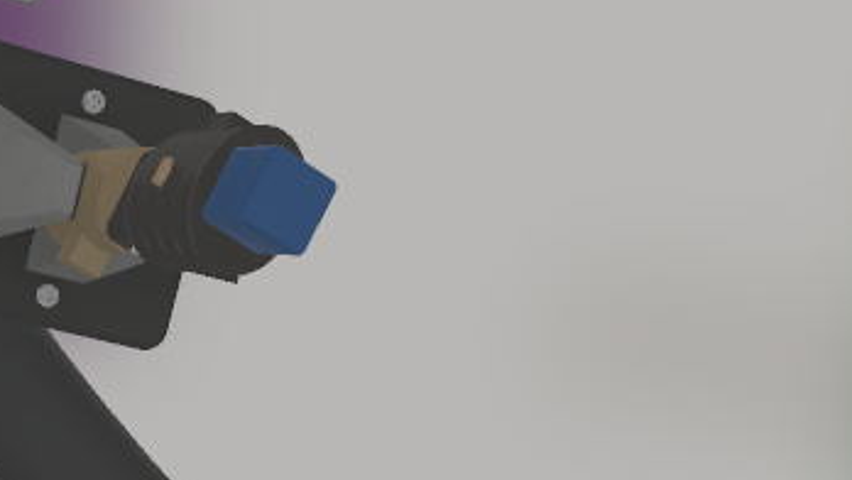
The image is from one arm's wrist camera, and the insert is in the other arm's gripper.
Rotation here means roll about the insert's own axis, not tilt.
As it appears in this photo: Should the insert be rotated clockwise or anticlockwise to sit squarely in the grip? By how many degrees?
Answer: anticlockwise, 16°
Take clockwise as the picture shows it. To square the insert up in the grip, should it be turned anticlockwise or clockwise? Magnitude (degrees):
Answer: anticlockwise, 16°
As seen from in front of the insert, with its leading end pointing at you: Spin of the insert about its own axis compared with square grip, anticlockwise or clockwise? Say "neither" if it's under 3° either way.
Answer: clockwise
